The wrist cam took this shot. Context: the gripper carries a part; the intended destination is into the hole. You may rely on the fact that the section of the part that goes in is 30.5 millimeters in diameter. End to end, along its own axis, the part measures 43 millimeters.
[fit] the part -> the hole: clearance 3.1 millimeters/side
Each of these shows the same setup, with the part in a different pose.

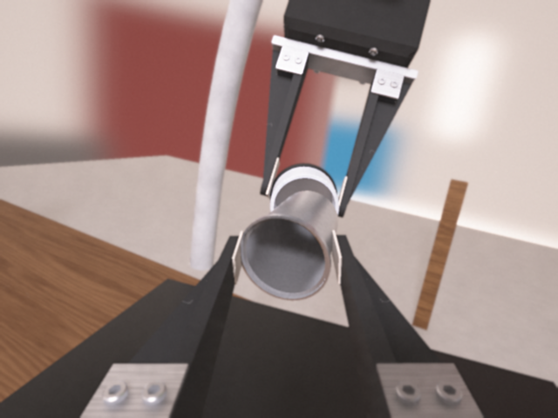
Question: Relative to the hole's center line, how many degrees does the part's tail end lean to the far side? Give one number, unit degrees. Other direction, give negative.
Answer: 0
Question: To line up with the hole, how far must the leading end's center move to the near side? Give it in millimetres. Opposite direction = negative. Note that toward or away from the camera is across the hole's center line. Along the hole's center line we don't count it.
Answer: -2.9
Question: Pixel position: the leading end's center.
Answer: (309, 218)
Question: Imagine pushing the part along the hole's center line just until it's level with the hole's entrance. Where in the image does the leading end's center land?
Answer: (307, 202)
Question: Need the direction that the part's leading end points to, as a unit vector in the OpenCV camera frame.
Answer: [0.31, -0.36, 0.88]

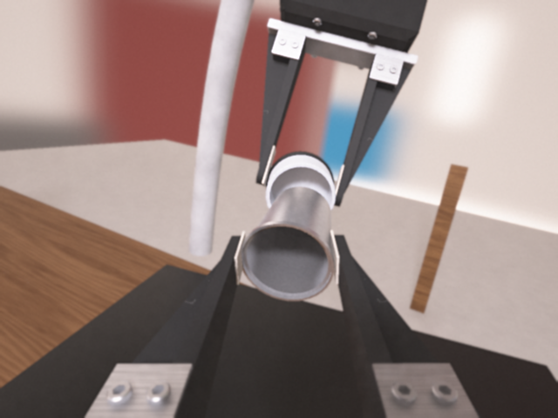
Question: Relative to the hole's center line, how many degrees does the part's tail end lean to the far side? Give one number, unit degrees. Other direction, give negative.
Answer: +6
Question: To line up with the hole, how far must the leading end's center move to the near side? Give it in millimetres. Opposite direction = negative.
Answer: -0.4
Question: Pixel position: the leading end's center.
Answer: (301, 213)
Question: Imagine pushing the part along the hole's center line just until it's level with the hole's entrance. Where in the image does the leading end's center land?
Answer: (300, 196)
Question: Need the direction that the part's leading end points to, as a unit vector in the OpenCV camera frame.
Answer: [0.19, -0.47, 0.86]

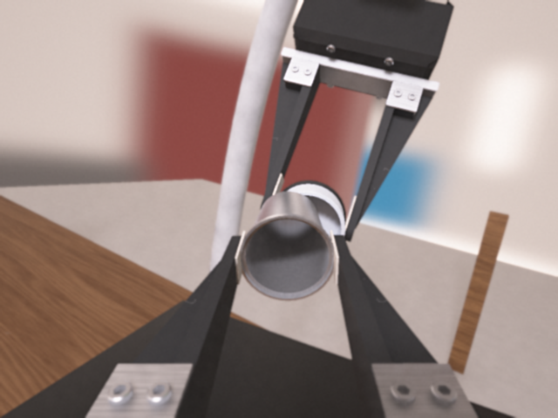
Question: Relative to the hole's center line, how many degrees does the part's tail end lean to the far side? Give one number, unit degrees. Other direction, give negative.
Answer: +4
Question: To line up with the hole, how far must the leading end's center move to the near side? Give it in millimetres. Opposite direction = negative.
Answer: -3.4
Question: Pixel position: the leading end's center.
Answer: (288, 218)
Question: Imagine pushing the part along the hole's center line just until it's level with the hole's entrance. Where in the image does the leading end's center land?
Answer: (289, 217)
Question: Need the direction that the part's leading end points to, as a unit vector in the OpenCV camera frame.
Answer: [0.02, -0.35, 0.94]

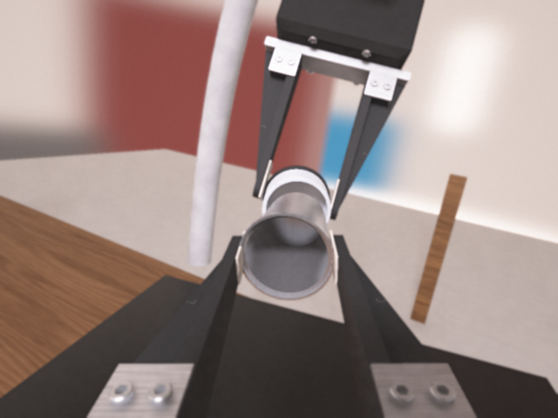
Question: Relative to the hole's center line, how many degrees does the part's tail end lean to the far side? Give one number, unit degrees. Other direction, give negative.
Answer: -2
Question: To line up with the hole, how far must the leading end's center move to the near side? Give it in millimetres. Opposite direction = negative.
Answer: -4.0
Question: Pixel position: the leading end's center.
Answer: (296, 220)
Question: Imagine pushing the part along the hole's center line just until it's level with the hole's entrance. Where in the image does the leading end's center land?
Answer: (296, 204)
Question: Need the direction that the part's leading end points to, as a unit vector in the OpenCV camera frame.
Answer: [0.13, -0.32, 0.94]

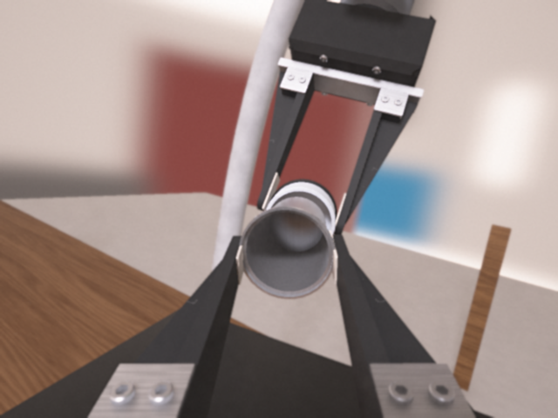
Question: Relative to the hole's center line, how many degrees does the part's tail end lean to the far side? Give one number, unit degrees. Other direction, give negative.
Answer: 0
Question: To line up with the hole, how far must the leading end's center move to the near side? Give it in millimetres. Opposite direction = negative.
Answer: -2.6
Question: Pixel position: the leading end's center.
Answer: (296, 225)
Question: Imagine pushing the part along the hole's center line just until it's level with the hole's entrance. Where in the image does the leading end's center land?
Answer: (299, 218)
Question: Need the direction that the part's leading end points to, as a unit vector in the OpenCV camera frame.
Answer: [0.13, -0.22, 0.97]

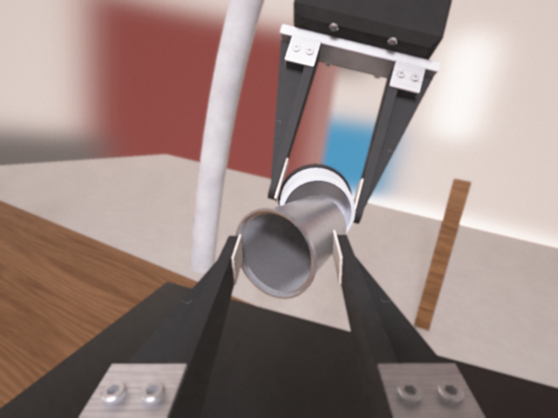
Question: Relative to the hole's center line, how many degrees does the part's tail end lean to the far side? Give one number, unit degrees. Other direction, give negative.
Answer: -9
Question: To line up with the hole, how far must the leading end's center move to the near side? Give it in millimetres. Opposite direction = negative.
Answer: +2.8
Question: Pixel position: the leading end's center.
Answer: (318, 224)
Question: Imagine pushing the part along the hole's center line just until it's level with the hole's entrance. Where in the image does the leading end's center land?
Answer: (317, 218)
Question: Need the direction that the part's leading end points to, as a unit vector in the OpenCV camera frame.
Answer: [0.53, -0.24, 0.82]

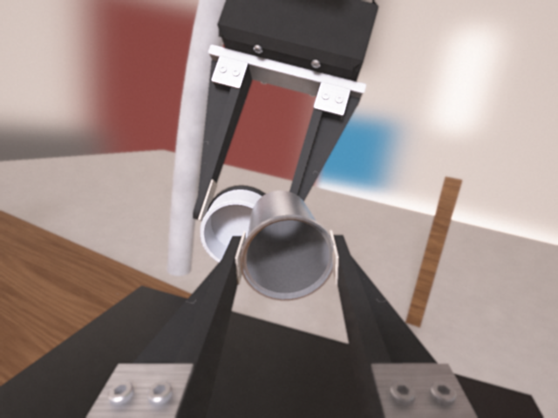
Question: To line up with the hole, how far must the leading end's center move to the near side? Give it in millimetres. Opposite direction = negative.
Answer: -16.7
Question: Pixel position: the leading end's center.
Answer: (279, 218)
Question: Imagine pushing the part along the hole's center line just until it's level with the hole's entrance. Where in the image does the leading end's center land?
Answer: (280, 216)
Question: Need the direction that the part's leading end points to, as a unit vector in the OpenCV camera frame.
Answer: [-0.10, -0.37, 0.92]

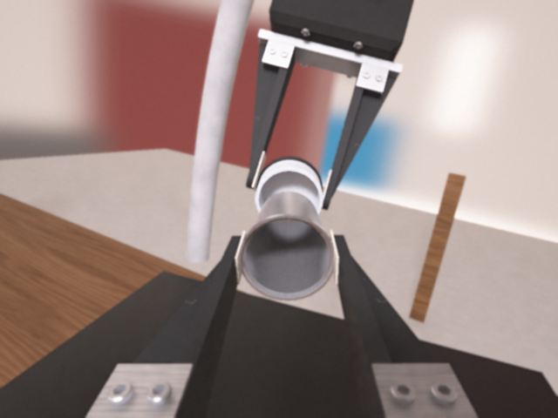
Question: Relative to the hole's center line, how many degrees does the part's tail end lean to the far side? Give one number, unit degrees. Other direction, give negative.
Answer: 0
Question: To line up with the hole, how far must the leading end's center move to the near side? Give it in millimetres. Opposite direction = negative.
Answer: 0.0
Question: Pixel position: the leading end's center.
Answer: (288, 218)
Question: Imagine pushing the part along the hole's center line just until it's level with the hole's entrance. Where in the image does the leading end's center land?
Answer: (289, 200)
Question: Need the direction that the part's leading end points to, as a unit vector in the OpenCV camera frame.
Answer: [0.02, -0.35, 0.94]
